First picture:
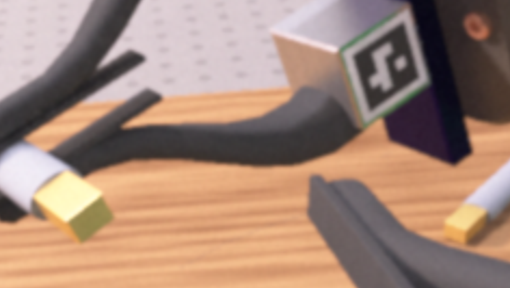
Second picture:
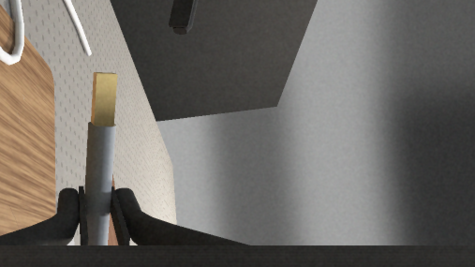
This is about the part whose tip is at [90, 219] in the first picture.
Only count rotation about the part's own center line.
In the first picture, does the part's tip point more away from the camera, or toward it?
Toward
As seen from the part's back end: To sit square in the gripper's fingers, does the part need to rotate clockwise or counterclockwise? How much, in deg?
Counterclockwise, 4.2 degrees
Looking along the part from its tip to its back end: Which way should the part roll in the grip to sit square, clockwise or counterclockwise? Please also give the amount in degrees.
Clockwise, 4.2 degrees
